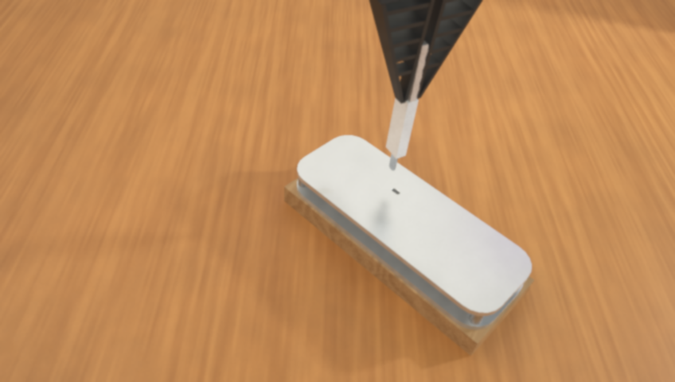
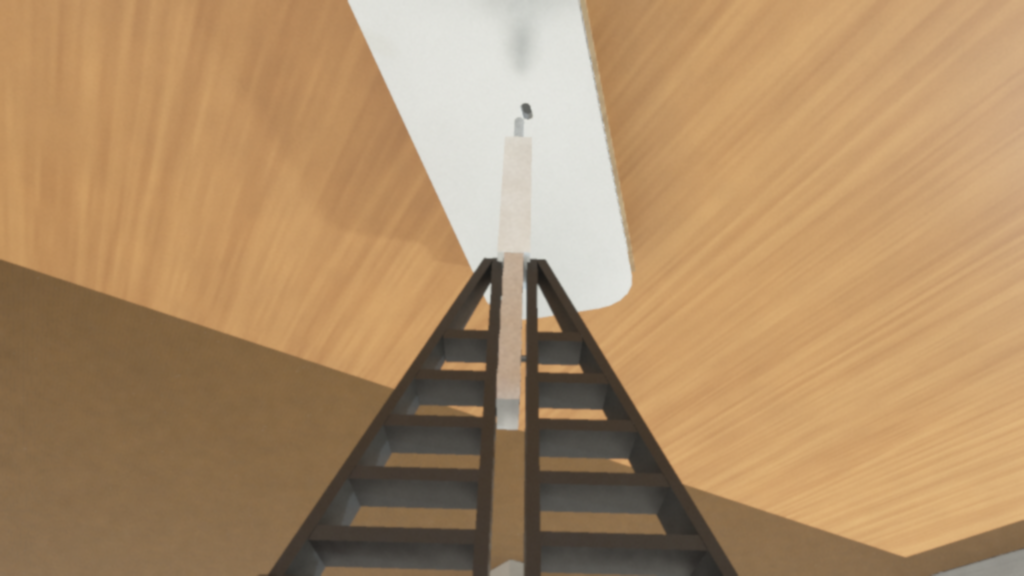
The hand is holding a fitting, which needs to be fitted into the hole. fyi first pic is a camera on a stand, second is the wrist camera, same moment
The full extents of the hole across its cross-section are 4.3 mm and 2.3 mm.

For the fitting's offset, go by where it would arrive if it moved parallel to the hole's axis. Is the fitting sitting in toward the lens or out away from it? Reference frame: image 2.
in

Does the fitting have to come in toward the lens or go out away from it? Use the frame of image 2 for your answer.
out

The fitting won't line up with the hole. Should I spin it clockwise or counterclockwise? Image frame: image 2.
Spin it 16° counterclockwise.

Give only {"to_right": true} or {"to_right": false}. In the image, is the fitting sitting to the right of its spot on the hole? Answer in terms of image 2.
{"to_right": false}
